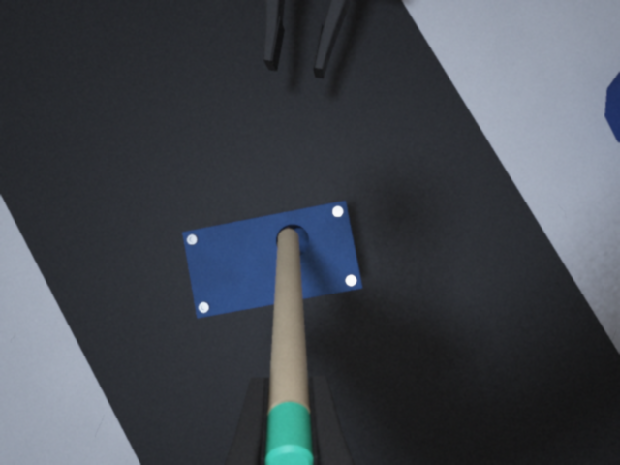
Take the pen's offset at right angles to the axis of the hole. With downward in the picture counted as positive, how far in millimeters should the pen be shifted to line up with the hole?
+7 mm

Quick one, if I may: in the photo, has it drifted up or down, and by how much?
Up, 7 mm

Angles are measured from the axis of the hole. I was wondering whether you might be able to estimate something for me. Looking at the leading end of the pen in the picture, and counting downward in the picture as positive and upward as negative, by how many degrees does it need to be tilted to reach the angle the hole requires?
+25°

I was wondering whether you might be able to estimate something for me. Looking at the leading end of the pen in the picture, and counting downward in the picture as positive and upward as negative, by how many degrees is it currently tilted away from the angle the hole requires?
-25°

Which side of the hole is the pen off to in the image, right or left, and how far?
Left, 2 mm

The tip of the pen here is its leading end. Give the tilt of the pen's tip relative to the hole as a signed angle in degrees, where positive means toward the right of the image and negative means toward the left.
-6°

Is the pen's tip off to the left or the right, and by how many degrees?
The left, 6°

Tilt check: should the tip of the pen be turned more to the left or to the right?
right
